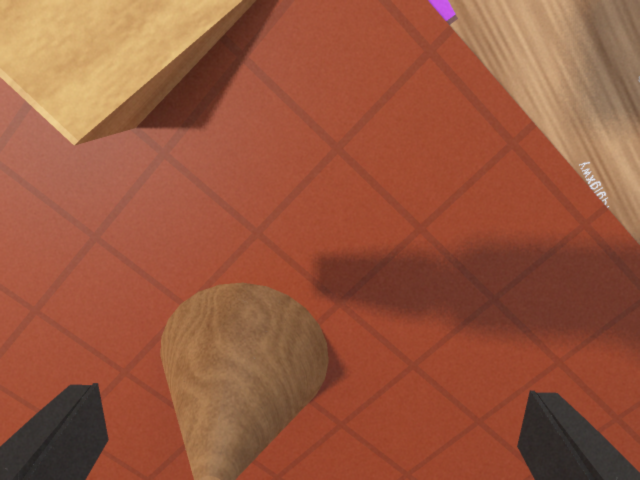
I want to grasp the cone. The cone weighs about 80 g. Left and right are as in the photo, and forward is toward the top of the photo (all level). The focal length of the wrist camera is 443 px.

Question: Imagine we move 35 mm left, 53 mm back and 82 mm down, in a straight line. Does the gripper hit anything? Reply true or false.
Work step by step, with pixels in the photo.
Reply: Path of the gripper's tip: (314, 415) to (241, 379)
Height above the table: 92 mm to 10 mm
Nothing is in the way.
Answer: false

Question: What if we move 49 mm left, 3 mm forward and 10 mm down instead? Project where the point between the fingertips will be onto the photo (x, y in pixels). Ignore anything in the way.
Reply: (128, 380)

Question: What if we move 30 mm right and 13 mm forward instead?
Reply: (442, 371)

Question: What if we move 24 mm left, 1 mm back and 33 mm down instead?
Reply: (241, 341)

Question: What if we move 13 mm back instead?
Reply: (314, 455)

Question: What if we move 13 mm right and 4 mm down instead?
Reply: (364, 403)

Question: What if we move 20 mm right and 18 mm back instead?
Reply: (389, 470)

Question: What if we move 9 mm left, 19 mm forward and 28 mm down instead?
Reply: (284, 293)
